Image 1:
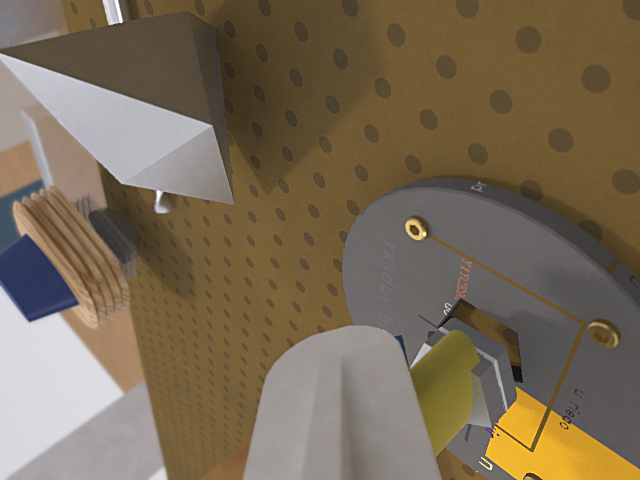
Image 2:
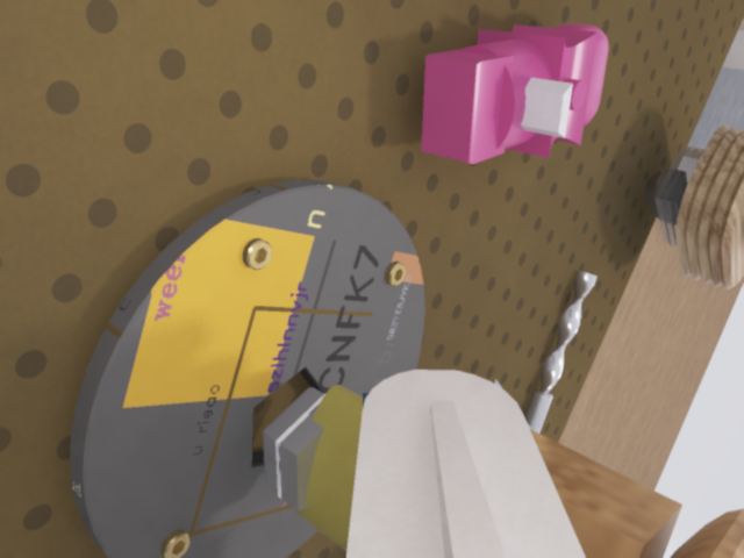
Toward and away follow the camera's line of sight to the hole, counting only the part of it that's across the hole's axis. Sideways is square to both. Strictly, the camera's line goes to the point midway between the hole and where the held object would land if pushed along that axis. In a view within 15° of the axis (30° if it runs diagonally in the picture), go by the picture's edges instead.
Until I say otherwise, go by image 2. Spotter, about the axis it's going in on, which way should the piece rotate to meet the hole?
Clockwise
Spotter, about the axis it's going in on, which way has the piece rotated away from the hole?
Counterclockwise
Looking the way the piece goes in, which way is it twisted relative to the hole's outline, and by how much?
Counterclockwise, 5°
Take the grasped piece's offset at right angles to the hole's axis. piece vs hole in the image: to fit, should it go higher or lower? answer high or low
high
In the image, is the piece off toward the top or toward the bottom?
Bottom
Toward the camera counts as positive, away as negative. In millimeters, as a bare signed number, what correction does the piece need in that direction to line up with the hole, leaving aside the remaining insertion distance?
-1
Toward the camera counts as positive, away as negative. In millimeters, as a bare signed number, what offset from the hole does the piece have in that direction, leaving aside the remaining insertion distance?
1
